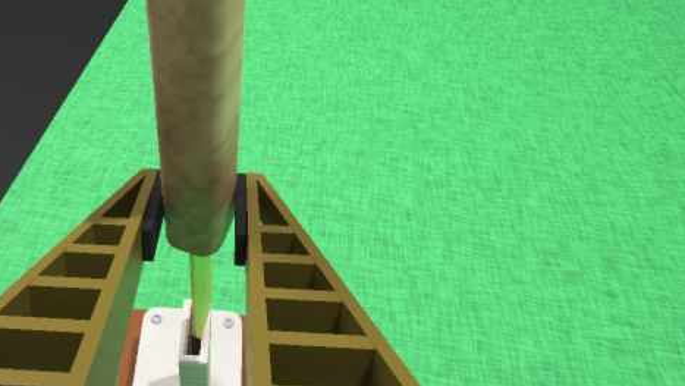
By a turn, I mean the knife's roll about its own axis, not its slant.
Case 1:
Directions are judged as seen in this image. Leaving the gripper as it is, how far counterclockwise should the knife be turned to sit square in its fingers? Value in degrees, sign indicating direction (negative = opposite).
18
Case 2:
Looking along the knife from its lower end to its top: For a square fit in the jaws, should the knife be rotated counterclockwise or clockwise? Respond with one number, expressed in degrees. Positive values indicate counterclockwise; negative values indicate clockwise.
-18
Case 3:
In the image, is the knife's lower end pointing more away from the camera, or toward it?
Away
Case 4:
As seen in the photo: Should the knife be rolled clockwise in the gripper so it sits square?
No
